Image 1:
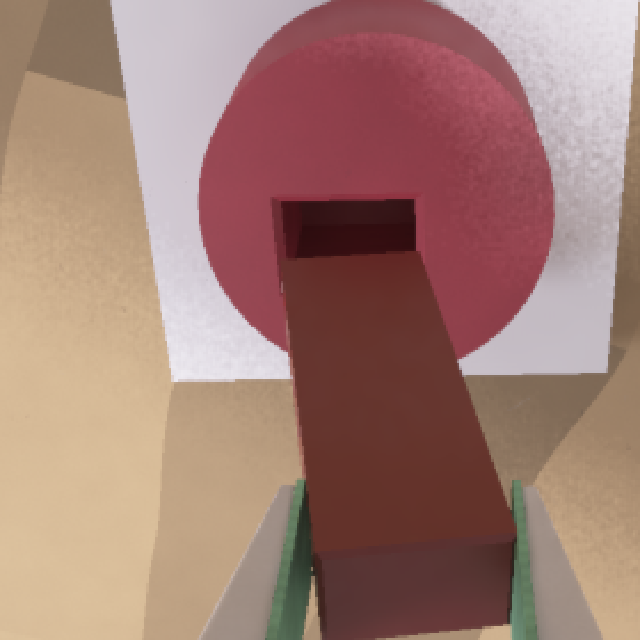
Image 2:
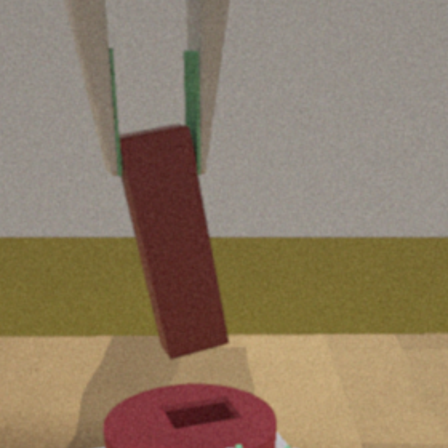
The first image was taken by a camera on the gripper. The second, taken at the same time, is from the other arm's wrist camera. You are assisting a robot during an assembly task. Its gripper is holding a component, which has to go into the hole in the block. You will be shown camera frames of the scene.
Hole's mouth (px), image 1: x=350, y=246
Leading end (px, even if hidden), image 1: x=351, y=293
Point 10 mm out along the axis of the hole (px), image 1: x=348, y=263
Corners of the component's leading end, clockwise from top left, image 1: x=284, y=261, x=414, y=253, x=414, y=323, x=290, y=332
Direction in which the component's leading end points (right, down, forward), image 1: [-0.15, -0.60, 0.79]
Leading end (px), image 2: x=195, y=346
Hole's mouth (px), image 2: x=200, y=412
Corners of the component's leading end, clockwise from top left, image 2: x=163, y=348, x=217, y=334, x=227, y=344, x=171, y=359
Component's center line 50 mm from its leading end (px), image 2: x=171, y=232
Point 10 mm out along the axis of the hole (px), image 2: x=199, y=393
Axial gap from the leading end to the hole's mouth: 35.1 mm
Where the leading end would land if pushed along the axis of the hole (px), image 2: x=198, y=416
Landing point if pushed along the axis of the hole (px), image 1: x=358, y=228
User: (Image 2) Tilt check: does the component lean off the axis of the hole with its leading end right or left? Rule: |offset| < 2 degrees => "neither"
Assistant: Right
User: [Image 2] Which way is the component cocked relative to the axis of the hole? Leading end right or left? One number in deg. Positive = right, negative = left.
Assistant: 9
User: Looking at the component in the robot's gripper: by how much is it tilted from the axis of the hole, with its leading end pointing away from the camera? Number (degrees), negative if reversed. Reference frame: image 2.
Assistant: -1
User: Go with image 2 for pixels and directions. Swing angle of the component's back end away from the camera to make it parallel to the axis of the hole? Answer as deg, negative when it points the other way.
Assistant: -1
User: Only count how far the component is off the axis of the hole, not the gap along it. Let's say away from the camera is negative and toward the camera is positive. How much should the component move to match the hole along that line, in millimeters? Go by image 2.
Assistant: -4.6 mm
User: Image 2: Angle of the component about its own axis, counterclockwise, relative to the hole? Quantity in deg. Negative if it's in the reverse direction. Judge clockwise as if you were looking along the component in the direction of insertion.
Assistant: -1
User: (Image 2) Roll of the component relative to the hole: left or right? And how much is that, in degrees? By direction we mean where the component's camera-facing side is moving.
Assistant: Left, 1 degree
